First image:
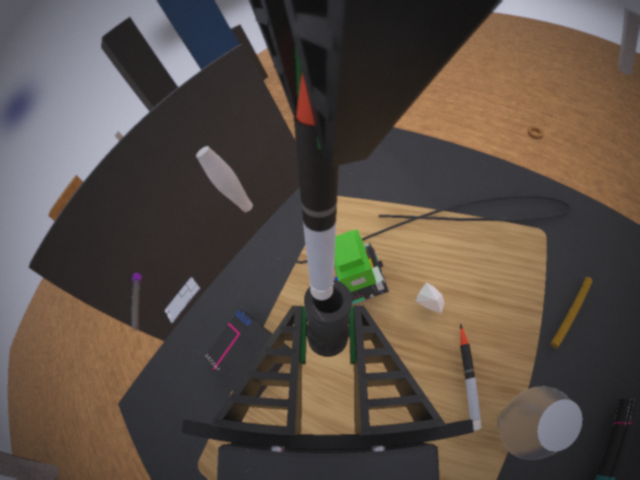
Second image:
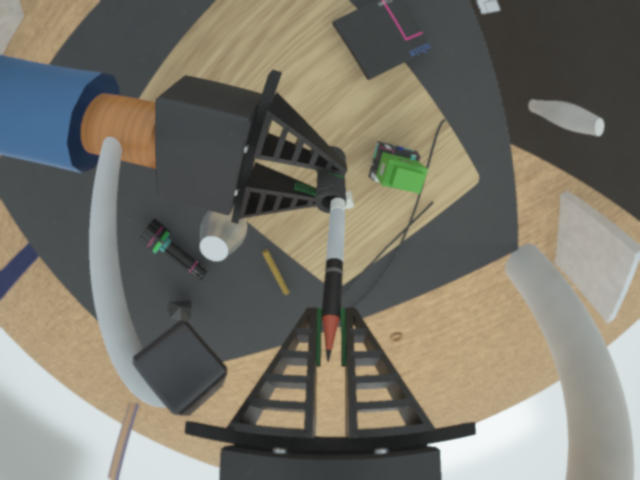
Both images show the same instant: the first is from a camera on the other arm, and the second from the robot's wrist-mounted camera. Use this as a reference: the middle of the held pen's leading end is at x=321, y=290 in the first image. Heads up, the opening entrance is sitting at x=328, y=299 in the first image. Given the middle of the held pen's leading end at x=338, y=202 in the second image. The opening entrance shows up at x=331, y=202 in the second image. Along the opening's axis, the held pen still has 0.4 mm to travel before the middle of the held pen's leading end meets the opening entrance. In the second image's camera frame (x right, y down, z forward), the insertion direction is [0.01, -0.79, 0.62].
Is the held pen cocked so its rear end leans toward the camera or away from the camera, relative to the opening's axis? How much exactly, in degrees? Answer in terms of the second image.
toward, 1°
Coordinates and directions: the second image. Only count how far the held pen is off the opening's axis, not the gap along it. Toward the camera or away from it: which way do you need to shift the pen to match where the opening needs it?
Away
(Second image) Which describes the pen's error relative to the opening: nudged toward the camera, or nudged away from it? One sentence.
It's nudged toward the camera.
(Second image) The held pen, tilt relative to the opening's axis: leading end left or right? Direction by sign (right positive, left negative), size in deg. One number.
+3
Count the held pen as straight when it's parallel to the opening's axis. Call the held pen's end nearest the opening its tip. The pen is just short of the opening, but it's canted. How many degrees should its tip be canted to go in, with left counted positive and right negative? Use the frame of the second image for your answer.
+3°
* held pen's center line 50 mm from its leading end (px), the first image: x=319, y=204
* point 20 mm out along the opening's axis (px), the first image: x=328, y=272
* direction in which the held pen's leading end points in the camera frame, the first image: [0.00, 0.57, 0.82]
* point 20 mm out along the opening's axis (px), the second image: x=331, y=227
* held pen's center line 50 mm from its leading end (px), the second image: x=333, y=272
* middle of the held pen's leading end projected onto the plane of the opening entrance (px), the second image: x=338, y=201
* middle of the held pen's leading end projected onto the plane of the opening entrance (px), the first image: x=321, y=291
